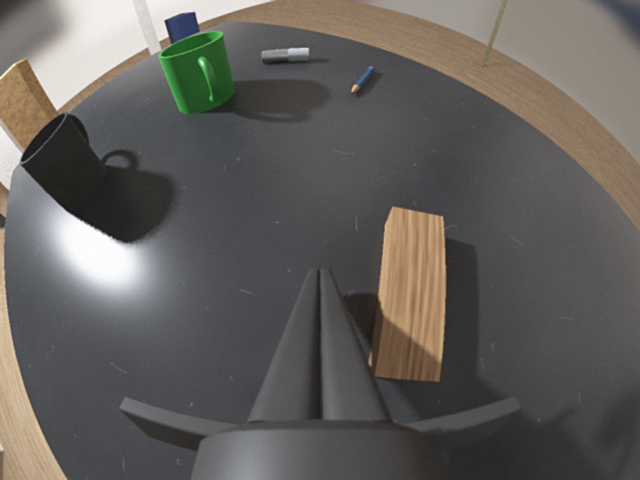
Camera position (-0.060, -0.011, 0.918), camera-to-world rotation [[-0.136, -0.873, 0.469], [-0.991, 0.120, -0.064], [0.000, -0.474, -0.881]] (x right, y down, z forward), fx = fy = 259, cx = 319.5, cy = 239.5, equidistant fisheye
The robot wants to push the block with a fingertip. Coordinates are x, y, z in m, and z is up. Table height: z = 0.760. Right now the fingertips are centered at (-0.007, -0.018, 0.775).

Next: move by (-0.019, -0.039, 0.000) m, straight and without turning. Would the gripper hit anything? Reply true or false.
true

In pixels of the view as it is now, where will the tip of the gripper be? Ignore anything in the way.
(391, 295)

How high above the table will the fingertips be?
0.015 m

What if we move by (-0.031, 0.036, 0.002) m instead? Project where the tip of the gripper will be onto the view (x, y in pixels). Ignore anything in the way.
(263, 333)

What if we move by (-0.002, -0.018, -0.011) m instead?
(348, 279)

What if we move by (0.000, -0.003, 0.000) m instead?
(325, 274)

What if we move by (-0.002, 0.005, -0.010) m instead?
(312, 285)
